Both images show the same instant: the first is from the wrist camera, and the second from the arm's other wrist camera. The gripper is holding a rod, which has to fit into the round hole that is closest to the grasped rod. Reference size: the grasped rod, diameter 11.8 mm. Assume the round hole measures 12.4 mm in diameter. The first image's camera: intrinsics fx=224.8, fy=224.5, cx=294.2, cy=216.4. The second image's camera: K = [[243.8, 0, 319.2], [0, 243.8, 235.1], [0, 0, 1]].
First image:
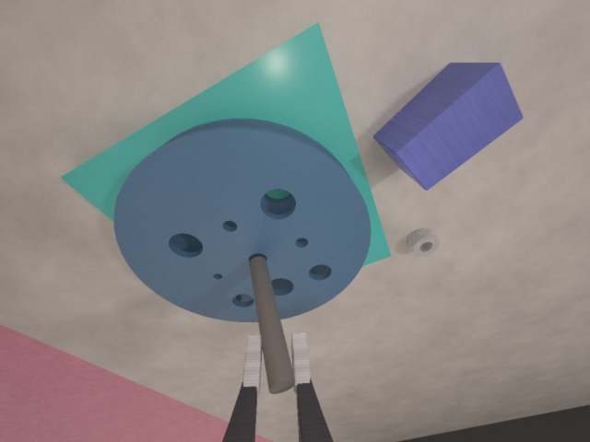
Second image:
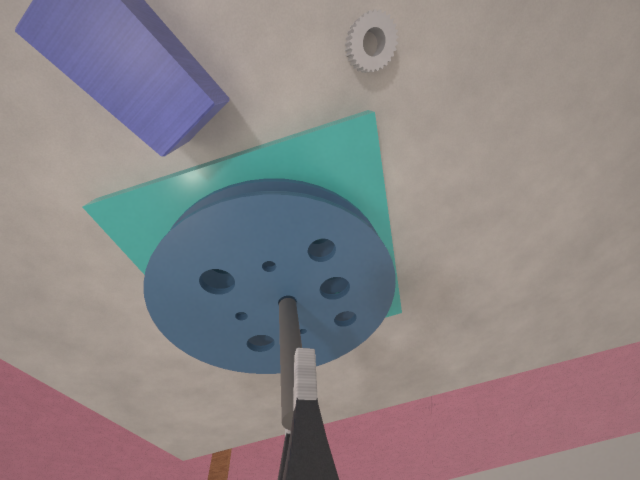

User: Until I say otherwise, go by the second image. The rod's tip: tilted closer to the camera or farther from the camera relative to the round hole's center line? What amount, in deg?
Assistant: farther, 12 deg
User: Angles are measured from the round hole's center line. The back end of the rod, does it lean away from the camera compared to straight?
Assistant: No
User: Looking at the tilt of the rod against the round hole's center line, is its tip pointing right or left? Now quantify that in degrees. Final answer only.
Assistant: left, 2 deg
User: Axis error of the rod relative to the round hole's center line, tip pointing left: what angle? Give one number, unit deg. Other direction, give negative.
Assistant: 2
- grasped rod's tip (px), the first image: (257, 262)
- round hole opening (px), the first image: (258, 260)
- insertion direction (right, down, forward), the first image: [-0.07, -0.57, 0.82]
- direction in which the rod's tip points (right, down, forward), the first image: [-0.27, -0.56, 0.79]
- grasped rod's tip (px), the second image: (287, 305)
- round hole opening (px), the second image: (287, 302)
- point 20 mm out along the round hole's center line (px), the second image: (288, 327)
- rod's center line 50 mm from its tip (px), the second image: (292, 367)
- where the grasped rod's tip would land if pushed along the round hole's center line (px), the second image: (287, 302)
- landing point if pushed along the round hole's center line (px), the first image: (258, 260)
